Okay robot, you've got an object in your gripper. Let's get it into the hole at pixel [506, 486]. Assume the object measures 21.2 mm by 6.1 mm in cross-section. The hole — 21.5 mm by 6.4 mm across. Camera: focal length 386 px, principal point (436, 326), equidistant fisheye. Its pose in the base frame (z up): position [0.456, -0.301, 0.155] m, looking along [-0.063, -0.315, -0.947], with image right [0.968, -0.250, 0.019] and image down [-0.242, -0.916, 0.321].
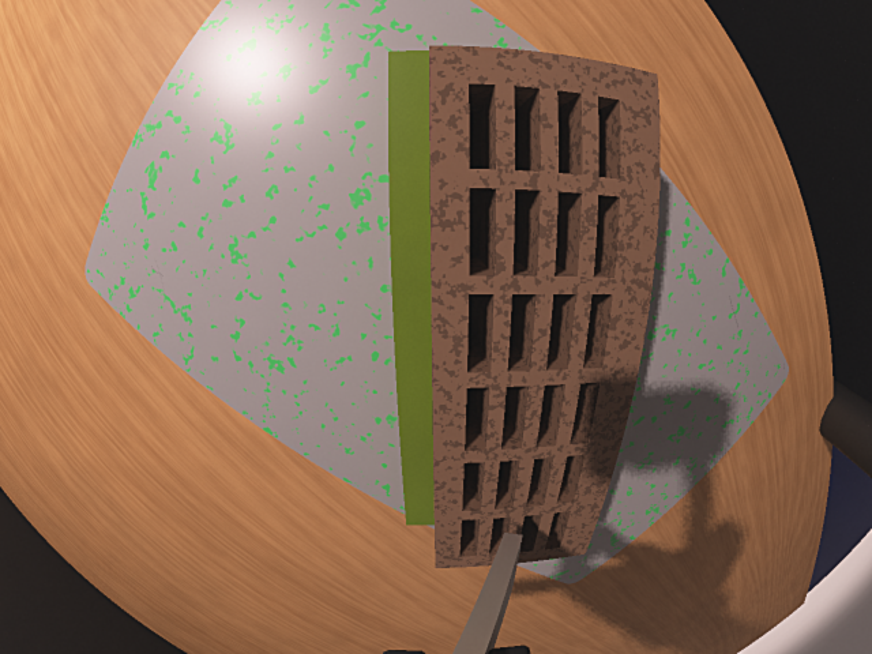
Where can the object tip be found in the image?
(509, 560)
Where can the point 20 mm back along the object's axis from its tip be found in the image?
(498, 592)
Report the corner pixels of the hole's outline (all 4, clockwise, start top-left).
(499, 461), (519, 460), (512, 508), (494, 509)
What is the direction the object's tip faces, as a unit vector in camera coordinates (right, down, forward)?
[0.32, 0.06, 0.94]
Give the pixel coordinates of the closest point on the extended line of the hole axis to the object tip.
(514, 515)
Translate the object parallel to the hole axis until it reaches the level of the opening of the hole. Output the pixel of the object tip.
(503, 531)
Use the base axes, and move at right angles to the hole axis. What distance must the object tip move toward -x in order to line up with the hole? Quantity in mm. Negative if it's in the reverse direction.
-5
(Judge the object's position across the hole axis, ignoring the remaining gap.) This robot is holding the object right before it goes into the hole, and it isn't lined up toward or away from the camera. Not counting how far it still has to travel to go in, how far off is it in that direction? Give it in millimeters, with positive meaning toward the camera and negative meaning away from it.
-23 mm
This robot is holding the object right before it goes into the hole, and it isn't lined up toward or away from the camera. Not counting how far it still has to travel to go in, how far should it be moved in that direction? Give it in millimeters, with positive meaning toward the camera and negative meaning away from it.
+23 mm
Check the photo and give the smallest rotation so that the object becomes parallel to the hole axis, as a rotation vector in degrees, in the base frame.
[26, 14, 0]
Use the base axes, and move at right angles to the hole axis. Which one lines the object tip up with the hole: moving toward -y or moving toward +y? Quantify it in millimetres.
23 mm +y
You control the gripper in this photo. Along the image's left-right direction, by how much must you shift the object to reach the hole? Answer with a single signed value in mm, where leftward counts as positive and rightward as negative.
-5 mm
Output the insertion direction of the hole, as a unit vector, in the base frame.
[0.00, 0.00, -1.00]
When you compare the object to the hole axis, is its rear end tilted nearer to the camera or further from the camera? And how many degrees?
26 degrees nearer
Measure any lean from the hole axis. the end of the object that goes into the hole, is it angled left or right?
right
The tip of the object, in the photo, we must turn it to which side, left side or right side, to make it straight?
left
